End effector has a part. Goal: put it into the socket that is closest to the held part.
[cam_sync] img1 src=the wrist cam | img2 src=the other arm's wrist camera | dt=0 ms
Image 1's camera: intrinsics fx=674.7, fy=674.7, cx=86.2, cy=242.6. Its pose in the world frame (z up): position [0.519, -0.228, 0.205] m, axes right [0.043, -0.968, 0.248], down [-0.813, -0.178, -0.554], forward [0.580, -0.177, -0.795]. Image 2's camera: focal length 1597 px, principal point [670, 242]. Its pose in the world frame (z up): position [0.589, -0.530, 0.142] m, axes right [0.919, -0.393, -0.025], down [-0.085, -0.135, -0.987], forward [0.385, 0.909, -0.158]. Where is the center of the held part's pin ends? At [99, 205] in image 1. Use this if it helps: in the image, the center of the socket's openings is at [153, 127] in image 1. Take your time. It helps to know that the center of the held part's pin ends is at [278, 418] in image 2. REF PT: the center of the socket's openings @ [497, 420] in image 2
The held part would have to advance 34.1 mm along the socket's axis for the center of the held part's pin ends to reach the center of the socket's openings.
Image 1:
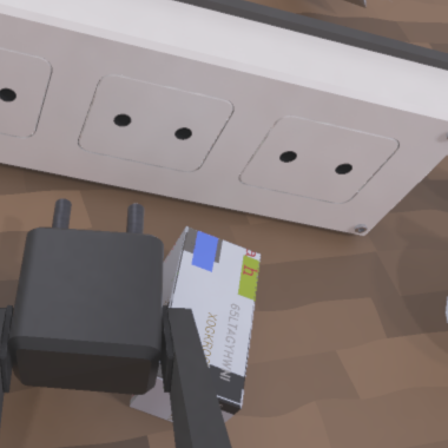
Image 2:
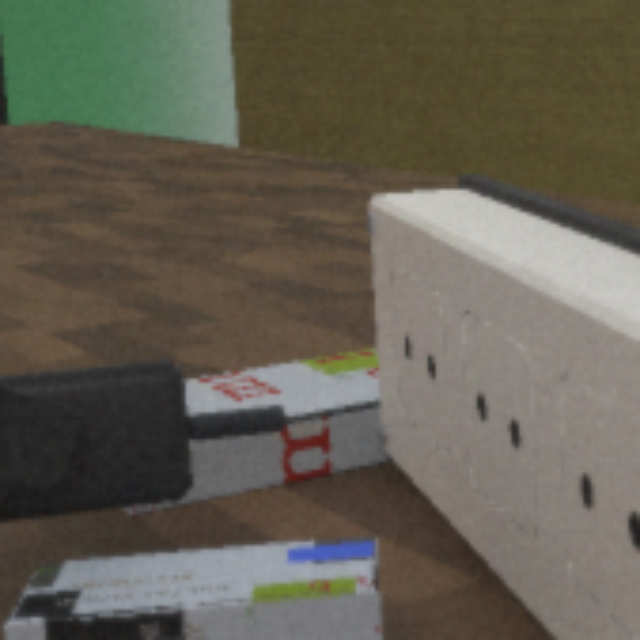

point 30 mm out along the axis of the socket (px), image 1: [154, 206]
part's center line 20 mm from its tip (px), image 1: [93, 268]
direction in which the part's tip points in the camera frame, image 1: [0.09, -0.80, 0.59]
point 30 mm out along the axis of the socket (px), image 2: [320, 443]
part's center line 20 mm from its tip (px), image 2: [155, 431]
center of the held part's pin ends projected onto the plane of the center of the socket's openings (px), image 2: [472, 394]
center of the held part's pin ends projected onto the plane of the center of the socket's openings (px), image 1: [103, 113]
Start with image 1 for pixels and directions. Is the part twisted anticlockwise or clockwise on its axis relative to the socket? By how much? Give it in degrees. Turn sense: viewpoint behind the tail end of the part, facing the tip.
14 degrees anticlockwise
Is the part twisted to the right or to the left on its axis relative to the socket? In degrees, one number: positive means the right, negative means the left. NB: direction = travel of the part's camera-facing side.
-14
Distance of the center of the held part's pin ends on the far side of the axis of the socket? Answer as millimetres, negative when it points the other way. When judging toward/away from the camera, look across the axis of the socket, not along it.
-5.4
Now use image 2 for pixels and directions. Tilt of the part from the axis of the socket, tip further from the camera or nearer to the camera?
nearer
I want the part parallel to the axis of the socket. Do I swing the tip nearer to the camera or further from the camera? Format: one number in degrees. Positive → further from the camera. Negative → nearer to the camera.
+2
